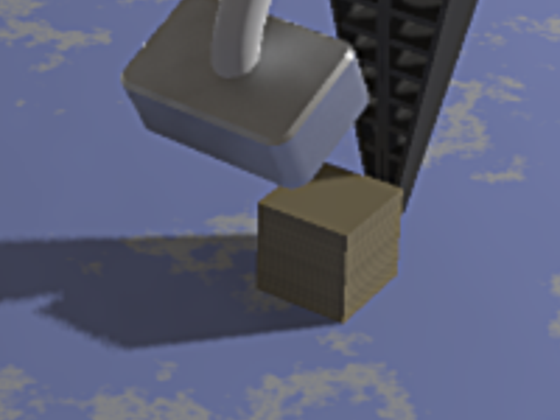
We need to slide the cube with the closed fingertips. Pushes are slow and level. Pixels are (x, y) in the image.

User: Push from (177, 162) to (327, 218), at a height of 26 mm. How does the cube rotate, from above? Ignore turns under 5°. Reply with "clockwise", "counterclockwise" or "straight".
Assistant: straight
